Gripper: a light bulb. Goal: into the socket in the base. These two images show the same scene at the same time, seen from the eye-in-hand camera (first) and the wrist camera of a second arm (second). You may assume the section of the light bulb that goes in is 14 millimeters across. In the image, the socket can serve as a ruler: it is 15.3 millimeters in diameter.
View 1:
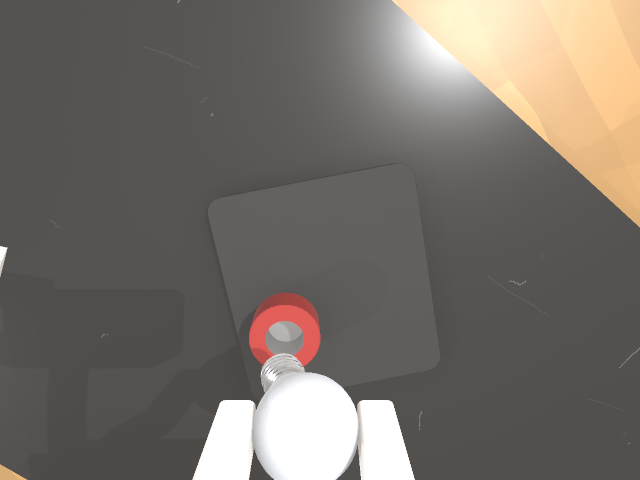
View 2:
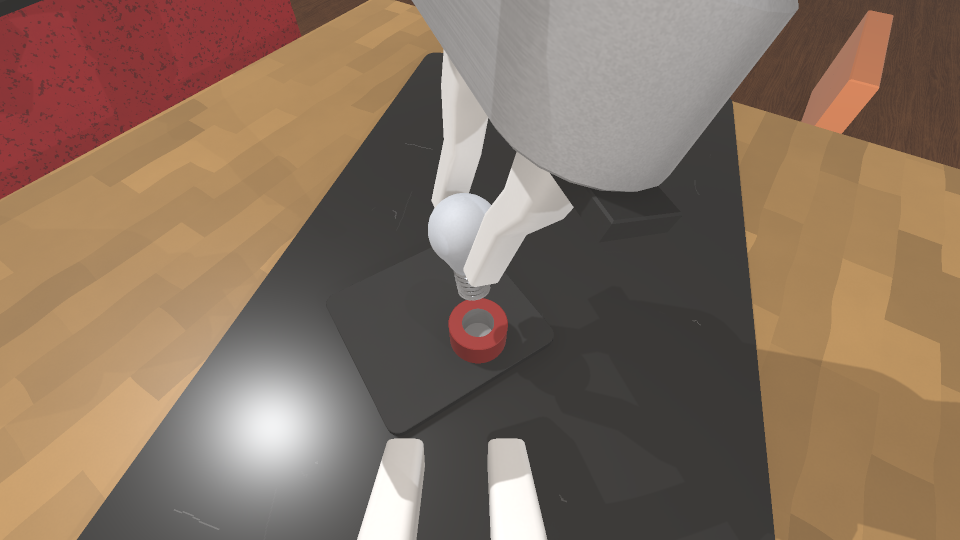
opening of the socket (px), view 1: (284, 339)
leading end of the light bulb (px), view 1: (281, 372)
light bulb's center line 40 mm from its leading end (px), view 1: (317, 452)
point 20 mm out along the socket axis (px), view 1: (282, 364)
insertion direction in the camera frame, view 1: [-0.05, -0.19, 0.98]
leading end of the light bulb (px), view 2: (474, 289)
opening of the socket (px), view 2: (478, 322)
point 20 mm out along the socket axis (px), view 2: (478, 299)
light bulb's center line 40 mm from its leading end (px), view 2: (460, 207)
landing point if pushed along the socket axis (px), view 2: (474, 323)
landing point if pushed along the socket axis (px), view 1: (284, 334)
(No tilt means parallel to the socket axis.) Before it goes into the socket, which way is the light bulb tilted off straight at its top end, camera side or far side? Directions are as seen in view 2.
Far side
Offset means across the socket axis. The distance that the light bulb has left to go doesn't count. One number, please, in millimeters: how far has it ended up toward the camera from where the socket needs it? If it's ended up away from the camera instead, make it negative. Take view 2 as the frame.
+1 mm
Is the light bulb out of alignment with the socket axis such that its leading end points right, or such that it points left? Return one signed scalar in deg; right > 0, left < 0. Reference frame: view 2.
7
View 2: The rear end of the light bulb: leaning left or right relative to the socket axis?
left
